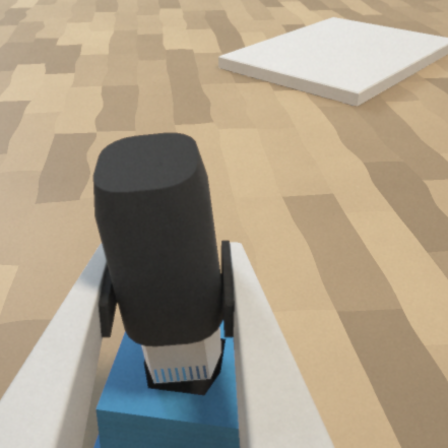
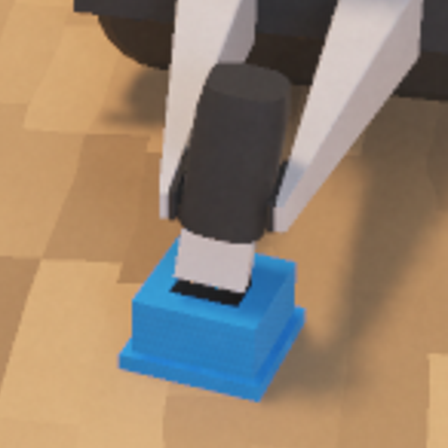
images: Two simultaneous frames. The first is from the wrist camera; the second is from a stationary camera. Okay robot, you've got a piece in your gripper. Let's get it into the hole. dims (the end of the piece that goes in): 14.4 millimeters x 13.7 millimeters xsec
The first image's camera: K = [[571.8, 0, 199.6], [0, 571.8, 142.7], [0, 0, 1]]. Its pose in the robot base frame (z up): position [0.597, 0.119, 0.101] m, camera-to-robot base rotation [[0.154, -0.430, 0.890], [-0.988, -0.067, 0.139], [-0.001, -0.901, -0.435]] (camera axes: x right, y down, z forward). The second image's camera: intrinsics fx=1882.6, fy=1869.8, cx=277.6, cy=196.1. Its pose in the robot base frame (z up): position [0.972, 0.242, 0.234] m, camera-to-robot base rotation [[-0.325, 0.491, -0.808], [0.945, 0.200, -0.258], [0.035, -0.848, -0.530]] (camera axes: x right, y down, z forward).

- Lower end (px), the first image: (183, 350)
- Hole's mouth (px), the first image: (183, 361)
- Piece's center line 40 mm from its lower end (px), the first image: (149, 175)
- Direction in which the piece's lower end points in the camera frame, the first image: [0.12, 0.86, 0.51]
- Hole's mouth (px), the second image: (215, 281)
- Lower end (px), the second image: (215, 269)
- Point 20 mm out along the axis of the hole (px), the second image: (217, 198)
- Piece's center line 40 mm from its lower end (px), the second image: (245, 94)
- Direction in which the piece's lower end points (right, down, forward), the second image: [-0.16, 0.87, 0.47]
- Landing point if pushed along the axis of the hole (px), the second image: (215, 281)
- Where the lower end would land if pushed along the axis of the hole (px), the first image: (183, 361)
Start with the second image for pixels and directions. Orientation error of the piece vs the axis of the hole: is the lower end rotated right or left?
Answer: Left
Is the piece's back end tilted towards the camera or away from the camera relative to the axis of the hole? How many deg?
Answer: Away, 3°
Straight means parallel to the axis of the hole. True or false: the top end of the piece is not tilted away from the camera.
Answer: False
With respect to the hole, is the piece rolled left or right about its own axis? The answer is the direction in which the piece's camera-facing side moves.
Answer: Right
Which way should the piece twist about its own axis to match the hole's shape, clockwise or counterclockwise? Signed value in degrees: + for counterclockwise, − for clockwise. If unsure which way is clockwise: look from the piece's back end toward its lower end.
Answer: -9
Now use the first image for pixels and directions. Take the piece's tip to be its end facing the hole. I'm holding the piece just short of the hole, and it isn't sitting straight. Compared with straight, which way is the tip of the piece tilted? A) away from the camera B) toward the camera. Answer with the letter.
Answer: A
